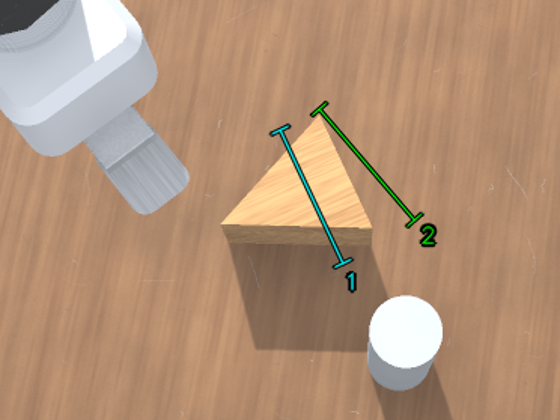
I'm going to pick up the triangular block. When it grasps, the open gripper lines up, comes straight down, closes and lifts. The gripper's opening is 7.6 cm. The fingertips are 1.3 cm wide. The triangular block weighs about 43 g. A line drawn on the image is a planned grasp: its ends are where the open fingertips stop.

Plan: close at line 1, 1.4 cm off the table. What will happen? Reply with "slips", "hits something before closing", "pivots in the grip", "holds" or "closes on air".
holds
